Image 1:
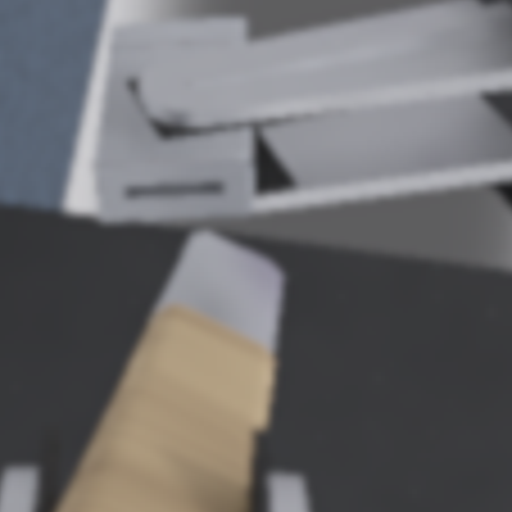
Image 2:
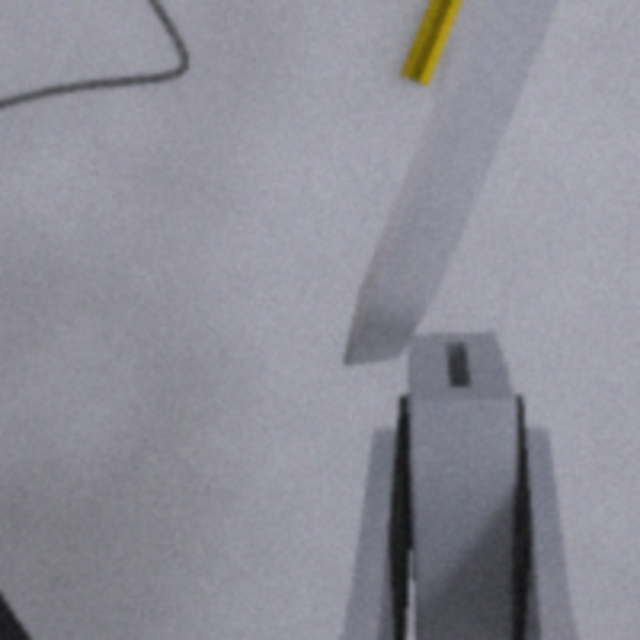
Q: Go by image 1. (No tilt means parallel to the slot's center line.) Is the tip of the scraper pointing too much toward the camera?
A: No

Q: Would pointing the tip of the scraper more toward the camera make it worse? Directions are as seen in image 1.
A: No

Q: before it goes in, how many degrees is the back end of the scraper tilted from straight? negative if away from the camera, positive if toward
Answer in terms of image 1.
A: +24°

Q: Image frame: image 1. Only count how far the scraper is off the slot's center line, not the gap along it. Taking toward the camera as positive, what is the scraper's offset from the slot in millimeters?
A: -8.7 mm

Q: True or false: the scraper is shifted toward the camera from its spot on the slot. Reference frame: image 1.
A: False

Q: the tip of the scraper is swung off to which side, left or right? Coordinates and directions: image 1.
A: right

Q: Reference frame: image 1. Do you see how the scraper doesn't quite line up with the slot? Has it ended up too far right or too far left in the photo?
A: It's ended up too far right.

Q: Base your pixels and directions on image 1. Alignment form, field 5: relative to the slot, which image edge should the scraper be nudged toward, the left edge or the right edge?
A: Left edge

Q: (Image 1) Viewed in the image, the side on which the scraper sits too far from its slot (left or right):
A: Right

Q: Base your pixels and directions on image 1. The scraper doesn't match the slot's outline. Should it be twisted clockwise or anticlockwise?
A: anticlockwise

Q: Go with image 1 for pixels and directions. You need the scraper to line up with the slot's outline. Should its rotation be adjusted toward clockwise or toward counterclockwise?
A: It should be adjusted toward counterclockwise.

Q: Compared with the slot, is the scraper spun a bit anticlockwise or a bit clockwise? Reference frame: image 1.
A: clockwise
